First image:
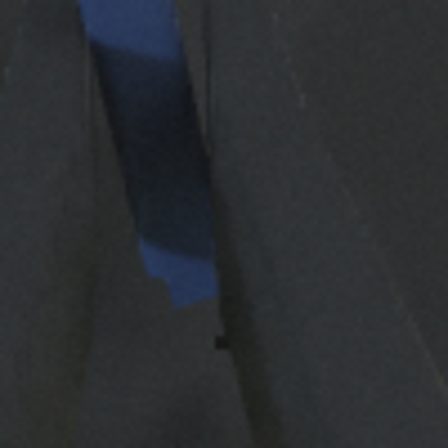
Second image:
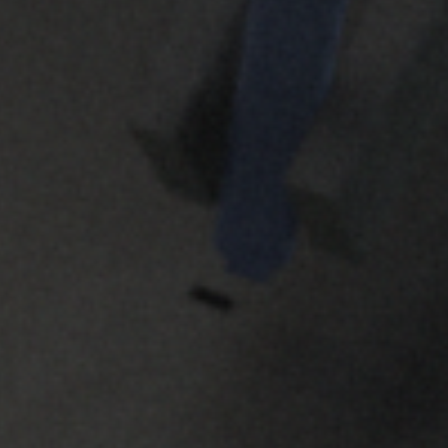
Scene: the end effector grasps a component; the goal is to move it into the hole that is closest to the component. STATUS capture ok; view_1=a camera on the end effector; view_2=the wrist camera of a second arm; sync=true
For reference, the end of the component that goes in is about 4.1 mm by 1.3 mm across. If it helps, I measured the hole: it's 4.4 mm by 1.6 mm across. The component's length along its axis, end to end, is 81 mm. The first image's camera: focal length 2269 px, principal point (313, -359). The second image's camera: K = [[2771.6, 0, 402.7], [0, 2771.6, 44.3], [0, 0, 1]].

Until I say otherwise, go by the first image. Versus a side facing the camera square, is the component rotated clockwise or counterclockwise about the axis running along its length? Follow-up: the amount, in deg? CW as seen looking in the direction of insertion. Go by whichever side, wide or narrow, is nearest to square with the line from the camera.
Hard to tell from this view: probably between 20 degrees clockwise and 8 degrees counterclockwise. I'd look again from closer, or from another side.

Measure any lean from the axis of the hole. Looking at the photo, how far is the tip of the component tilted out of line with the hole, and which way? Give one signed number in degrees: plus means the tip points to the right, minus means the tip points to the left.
8°

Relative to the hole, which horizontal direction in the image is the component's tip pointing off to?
Right

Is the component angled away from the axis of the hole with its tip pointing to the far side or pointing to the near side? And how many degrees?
0 degrees

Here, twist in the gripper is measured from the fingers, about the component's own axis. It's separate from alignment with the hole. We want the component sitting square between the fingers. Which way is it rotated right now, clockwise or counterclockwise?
Right now it's rotated counterclockwise, by 10°.

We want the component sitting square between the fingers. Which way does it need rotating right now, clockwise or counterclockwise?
It needs rotating clockwise, by 10°.

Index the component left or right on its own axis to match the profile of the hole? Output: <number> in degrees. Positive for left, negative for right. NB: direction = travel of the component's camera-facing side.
10

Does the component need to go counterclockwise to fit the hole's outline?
No

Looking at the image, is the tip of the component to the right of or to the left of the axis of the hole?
left

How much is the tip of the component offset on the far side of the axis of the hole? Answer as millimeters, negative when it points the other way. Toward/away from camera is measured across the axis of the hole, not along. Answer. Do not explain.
-0.4

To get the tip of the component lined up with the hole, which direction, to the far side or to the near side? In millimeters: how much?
far side, 0.4 mm
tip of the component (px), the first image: (194, 296)
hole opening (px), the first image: (239, 341)
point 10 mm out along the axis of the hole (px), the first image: (239, 268)
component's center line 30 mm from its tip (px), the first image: (139, 58)
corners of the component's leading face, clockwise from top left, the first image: (170, 297), (215, 284), (219, 295), (173, 309)
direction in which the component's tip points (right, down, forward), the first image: [0.12, 0.81, 0.58]
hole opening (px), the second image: (211, 298)
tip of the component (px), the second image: (247, 273)
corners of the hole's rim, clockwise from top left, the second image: (194, 283), (236, 299), (228, 313), (186, 297)
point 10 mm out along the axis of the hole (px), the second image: (206, 243)
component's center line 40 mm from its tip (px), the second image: (290, 45)
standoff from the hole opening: 6.9 mm
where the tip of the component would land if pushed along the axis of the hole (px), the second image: (250, 310)
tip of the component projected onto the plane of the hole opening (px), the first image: (195, 346)

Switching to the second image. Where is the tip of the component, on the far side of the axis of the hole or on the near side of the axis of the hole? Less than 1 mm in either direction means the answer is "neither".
near side

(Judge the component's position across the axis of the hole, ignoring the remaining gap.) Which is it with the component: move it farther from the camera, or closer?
Move it farther from the camera, 1.7 mm.
